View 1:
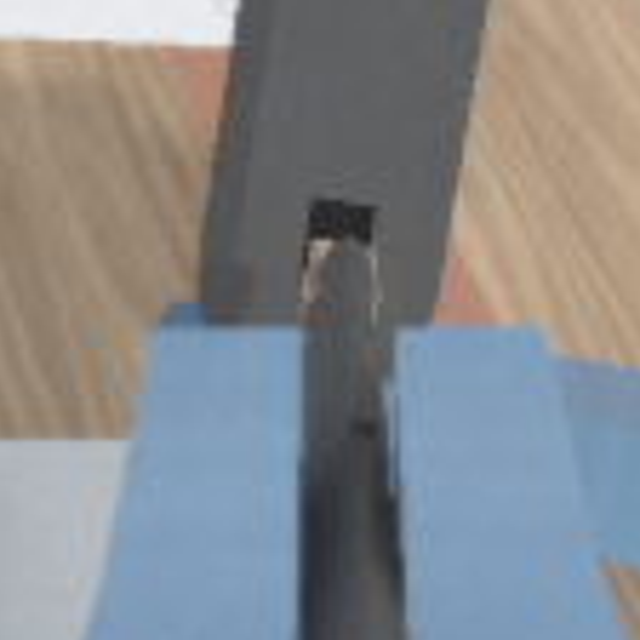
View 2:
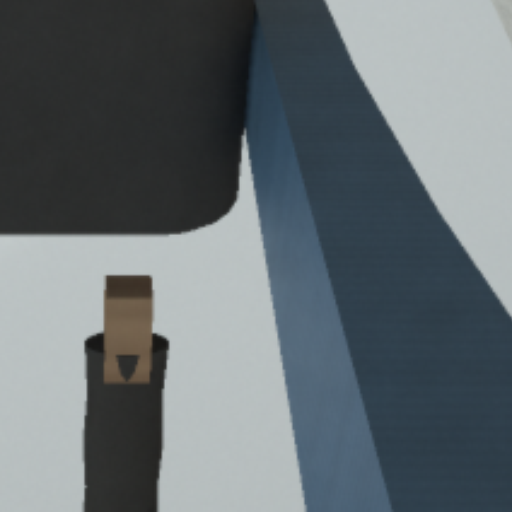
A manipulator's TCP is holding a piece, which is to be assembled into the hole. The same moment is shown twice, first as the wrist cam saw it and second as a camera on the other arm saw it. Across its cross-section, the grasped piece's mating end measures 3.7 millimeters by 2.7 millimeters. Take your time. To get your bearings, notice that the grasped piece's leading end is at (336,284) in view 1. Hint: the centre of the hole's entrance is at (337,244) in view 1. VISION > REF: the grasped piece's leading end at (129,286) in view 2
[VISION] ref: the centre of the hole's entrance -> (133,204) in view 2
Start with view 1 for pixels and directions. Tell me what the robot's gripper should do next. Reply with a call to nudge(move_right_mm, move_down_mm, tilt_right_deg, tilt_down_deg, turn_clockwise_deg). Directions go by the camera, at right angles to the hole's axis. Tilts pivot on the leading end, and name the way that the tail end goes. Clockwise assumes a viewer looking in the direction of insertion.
nudge(0.1, 0.1, 0, 0, 0)

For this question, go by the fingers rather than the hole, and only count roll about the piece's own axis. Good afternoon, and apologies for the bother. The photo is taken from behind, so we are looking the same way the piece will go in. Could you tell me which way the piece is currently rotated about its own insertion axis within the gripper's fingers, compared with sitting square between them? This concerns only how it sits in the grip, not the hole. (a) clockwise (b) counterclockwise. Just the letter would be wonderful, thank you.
a

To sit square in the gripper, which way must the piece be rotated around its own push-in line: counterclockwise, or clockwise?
It must be rotated counterclockwise, by 10 degrees.
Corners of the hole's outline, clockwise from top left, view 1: (312,196), (377,206), (363,291), (298,281)
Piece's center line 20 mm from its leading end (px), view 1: (342,409)
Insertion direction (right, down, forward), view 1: [0.00, -0.21, 0.98]
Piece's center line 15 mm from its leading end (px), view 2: (123,422)
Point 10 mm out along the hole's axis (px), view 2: (129,304)
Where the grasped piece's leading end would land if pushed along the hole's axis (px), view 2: (132,203)
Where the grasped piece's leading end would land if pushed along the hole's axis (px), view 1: (334,242)

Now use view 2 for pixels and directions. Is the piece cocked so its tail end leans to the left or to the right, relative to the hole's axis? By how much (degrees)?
0 degrees
